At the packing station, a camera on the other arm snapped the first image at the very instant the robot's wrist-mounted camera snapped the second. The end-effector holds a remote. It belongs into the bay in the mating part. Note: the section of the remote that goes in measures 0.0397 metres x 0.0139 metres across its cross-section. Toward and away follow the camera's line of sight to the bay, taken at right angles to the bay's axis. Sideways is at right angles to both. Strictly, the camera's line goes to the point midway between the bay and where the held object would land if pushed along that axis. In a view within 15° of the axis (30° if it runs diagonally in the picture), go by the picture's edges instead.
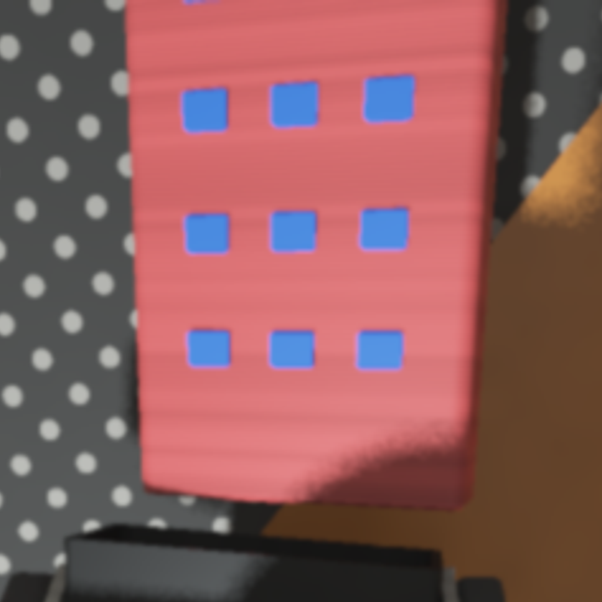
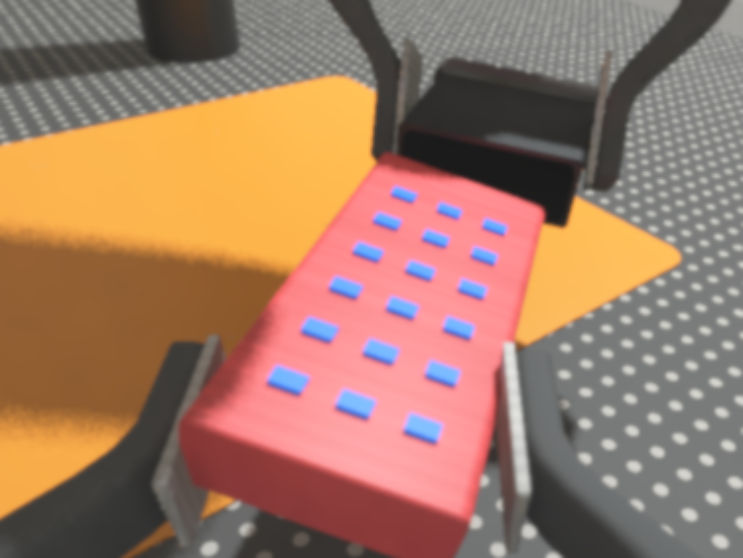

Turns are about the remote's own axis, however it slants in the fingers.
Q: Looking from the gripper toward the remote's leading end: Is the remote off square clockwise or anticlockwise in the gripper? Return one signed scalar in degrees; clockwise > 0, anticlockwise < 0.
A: 13
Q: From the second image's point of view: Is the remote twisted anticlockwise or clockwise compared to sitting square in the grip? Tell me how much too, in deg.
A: clockwise, 13 degrees
